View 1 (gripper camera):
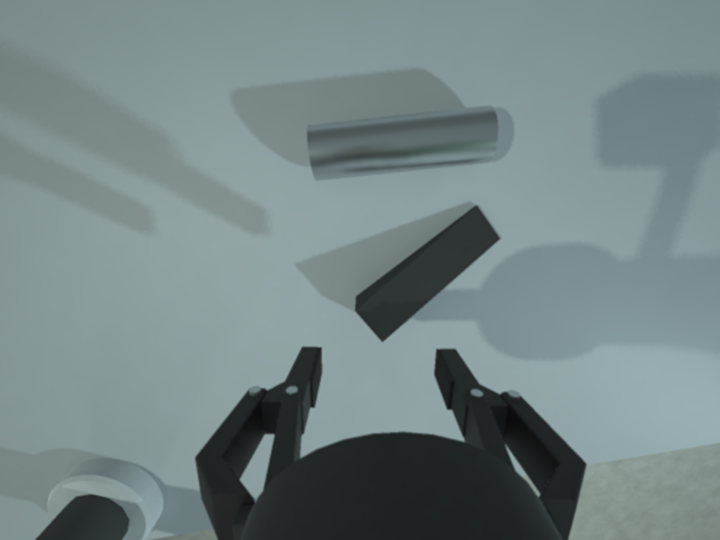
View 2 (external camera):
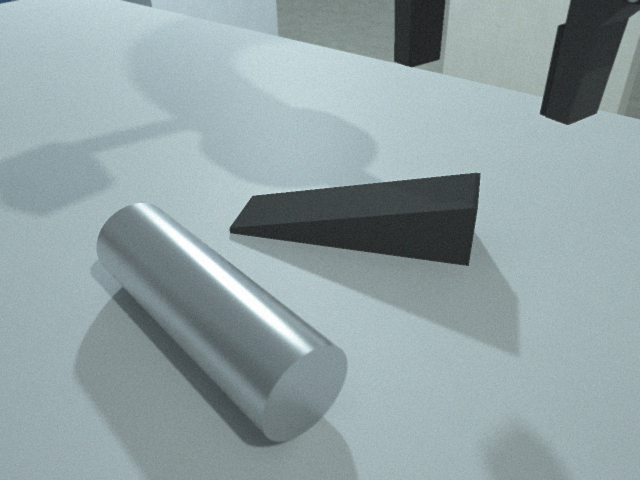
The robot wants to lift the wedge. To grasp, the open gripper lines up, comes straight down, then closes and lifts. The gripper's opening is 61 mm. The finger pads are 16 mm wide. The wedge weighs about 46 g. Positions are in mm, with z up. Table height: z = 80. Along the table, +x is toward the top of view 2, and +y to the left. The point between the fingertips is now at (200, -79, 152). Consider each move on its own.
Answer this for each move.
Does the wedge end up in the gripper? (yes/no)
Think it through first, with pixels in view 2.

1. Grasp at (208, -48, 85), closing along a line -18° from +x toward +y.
Open fingertips: (372, 263) and (403, 191)
Their height above the table: 5 mm
Way in: clear.
The fingers overlap it by 18 mm from their tips.
Width at the pads: 30 mm
Once gripped, the pads press on it head-on.
Weight: about 46 g
Center of mass: (383, 216), 3 mm horizontally from the middle of where it's gripped
The pads can hold that.
Answer: yes

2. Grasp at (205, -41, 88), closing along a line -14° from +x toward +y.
Open fingertips: (362, 262) and (384, 188)
Their height above the table: 8 mm
Way in: clear.
The fingers overlap it by 13 mm from their tips.
Width at the pads: 29 mm
Once gripped, the pads press on it head-on.
Weight: about 46 g
Center of mass: (383, 216), 4 mm horizontally from the middle of where it's gripped
The pads can hold that.
Answer: yes

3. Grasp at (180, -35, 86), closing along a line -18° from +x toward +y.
Open fingertips: (343, 307) and (381, 221)
Their height above the table: 6 mm
Way in: a finger hits the wedge at (405, 183).
Answer: no
